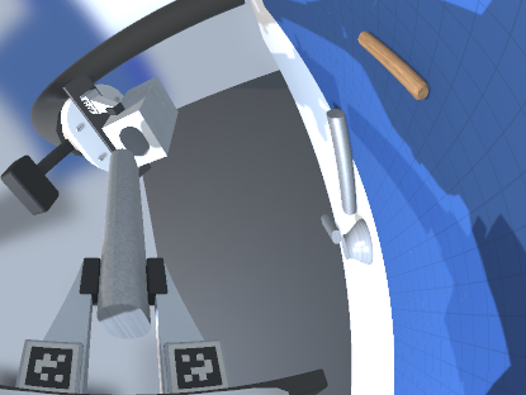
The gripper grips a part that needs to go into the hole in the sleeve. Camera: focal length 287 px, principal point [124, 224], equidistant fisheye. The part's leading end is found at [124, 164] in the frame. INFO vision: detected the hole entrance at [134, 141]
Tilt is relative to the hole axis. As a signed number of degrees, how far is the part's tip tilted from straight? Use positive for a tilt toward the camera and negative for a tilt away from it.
-13°
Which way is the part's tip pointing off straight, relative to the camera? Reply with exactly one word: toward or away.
away
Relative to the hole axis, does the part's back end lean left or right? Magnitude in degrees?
right, 11°
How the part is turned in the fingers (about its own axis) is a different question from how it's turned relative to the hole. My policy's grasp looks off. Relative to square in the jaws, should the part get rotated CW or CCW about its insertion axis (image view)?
CW
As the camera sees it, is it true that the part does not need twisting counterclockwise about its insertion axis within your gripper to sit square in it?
Yes
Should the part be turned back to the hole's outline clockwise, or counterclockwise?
counterclockwise
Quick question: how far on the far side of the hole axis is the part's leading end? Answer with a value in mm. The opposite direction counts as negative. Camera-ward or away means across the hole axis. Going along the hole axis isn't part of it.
+2.3
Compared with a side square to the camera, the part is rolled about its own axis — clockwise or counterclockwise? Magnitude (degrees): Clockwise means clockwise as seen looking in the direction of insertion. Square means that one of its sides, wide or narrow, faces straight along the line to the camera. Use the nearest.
counterclockwise, 19°
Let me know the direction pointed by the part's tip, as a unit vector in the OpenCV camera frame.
[0.00, -0.63, 0.77]
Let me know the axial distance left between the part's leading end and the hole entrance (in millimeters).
24.2 mm
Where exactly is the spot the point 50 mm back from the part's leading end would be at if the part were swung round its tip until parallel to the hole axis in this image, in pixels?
[98, 223]
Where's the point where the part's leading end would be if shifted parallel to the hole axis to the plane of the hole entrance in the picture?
[133, 144]
